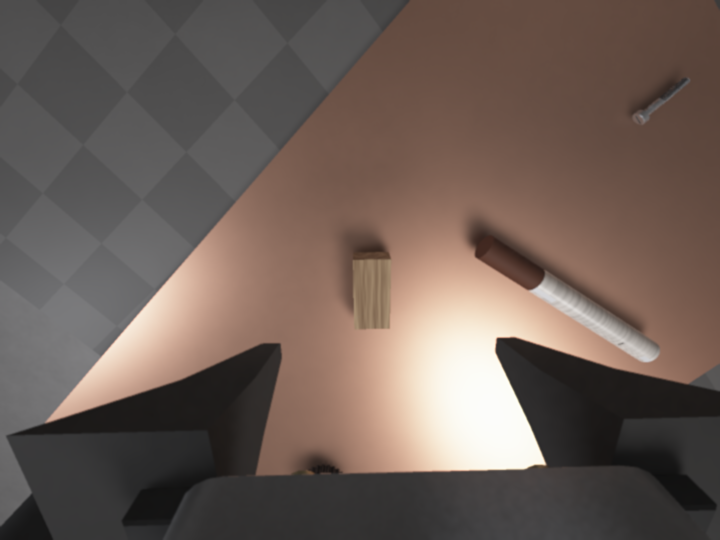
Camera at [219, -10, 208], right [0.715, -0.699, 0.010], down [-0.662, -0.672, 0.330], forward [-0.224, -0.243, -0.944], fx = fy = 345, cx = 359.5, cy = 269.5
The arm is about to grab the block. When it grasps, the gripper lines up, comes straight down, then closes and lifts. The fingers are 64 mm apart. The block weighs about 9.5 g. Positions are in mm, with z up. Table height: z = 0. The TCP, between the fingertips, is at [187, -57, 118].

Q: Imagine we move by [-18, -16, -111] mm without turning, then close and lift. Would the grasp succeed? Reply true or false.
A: true

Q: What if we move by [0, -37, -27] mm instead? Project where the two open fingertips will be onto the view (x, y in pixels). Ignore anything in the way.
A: [365, 369] and [524, 365]

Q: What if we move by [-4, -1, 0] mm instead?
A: [274, 360] and [485, 354]

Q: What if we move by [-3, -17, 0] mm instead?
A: [315, 389] and [519, 384]

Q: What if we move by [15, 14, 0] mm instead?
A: [278, 284] and [507, 279]

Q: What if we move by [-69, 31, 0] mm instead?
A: [66, 421] and [264, 416]

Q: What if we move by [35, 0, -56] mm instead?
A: [361, 229] and [510, 225]

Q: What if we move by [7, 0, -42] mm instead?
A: [313, 283] and [469, 279]
